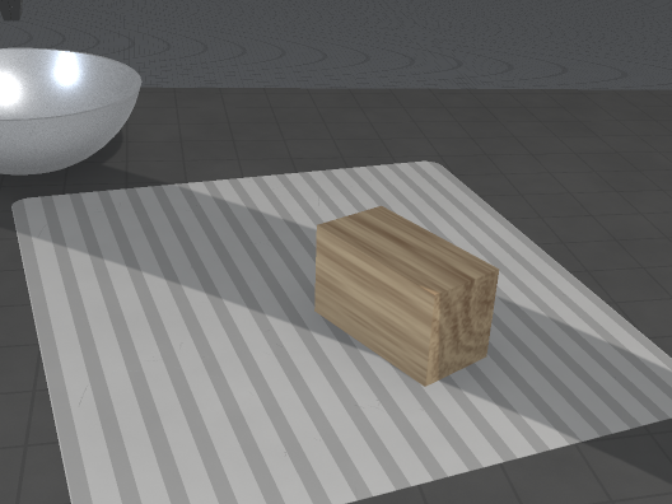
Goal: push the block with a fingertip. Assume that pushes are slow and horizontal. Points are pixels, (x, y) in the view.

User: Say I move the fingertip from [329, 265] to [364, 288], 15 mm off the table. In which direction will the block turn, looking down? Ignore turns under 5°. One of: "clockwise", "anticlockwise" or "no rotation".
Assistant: no rotation
